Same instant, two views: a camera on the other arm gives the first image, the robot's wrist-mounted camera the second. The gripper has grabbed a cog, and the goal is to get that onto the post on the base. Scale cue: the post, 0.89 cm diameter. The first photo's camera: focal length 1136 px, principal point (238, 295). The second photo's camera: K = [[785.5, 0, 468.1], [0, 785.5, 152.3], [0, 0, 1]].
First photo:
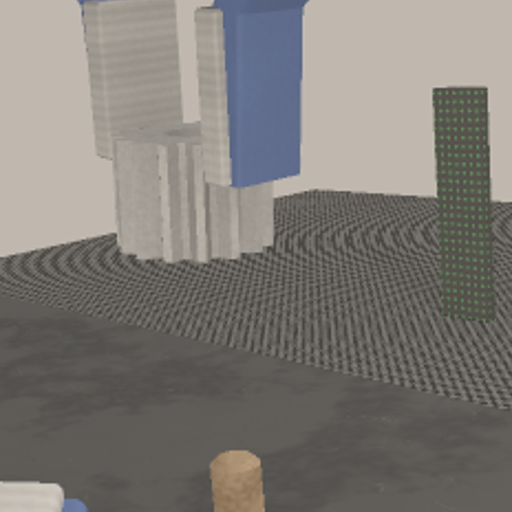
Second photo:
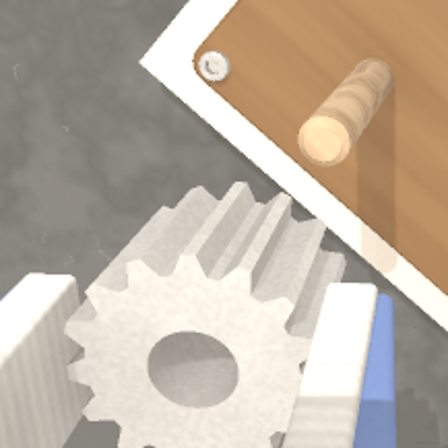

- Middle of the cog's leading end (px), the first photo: (196, 242)
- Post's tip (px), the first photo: (234, 456)
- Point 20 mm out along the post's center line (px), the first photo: (224, 347)
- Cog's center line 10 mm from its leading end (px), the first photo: (193, 183)
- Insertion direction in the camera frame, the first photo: [0.08, 0.97, 0.23]
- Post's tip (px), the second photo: (322, 144)
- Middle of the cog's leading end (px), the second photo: (242, 280)
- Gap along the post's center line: 39 mm
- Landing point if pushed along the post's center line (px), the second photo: (323, 166)
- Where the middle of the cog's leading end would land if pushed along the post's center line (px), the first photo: (217, 463)
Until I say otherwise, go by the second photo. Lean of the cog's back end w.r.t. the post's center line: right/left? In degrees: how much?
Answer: Right, 5°
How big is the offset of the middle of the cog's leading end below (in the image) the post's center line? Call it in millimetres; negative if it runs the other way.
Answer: 4
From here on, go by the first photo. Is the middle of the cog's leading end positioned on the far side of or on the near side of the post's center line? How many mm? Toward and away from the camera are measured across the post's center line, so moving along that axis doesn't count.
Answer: Near side, 3 mm
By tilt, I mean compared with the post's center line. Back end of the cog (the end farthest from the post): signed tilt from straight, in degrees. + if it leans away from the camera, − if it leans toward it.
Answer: -4°
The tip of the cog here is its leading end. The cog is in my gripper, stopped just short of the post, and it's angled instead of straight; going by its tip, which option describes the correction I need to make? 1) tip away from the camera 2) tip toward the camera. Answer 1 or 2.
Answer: 2
